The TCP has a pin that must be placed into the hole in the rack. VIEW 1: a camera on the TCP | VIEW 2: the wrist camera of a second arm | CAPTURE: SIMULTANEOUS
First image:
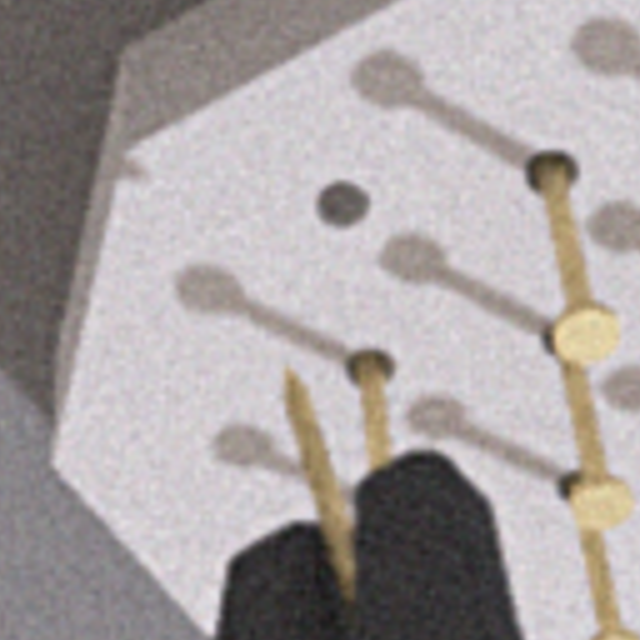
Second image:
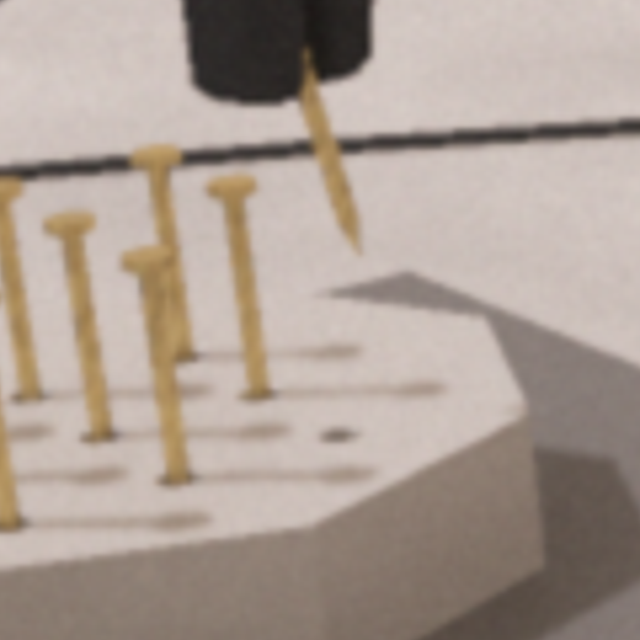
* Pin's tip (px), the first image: (286,364)
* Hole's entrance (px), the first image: (342,205)
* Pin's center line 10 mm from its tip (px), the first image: (320,474)
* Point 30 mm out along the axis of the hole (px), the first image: (374,498)
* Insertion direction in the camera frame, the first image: [-0.07, -0.68, 0.73]
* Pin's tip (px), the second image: (359,255)
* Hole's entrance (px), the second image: (340,434)
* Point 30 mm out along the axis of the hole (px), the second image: (293,62)
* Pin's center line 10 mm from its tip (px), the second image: (321,135)
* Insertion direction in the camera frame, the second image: [0.06, 0.92, 0.39]
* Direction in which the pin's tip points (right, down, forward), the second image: [0.25, 0.89, 0.37]
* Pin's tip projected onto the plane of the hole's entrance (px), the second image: (379,413)
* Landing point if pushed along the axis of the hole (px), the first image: (277,244)
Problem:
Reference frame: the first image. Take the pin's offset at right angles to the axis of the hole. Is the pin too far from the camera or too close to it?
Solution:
Too far from the camera, by 3 mm.
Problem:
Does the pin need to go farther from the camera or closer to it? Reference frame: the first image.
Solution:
Closer to the camera, by 3 mm.
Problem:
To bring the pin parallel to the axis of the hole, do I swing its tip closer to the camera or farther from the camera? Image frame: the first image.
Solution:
Farther
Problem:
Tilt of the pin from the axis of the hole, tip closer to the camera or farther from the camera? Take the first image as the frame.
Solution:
Closer
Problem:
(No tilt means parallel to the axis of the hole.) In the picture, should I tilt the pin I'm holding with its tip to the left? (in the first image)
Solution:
No
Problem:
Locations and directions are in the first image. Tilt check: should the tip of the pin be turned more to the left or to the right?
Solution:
right
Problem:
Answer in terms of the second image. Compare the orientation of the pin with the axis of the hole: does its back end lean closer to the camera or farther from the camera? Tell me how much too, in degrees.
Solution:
2.4 degrees farther
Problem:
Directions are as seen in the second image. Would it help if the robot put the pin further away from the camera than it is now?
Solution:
No
